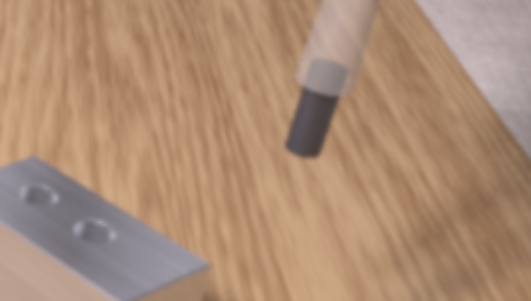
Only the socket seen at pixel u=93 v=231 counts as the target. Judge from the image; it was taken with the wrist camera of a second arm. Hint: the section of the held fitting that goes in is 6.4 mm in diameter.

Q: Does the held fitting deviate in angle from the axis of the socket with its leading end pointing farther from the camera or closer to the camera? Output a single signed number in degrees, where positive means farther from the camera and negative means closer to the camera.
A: 1
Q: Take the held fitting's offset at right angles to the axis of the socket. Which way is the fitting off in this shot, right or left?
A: It's off to the right.
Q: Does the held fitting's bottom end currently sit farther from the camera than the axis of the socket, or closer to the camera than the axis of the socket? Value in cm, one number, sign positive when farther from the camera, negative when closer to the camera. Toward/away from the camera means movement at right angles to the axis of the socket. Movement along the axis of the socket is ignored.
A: 1.31
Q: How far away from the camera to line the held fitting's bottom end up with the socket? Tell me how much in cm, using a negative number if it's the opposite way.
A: -1.31
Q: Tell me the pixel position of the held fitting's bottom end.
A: [302, 150]
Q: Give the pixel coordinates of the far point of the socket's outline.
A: [97, 221]
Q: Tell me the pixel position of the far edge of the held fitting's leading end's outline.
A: [303, 142]
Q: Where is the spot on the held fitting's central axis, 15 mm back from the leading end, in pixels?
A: [327, 73]
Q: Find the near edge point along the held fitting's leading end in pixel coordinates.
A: [301, 157]
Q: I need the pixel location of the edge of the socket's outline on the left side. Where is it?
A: [74, 225]
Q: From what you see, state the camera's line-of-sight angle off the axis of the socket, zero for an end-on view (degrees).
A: 60
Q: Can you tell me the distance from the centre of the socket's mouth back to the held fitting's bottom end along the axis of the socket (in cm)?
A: 1.93
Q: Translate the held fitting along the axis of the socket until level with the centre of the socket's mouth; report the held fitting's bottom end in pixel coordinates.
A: [274, 241]
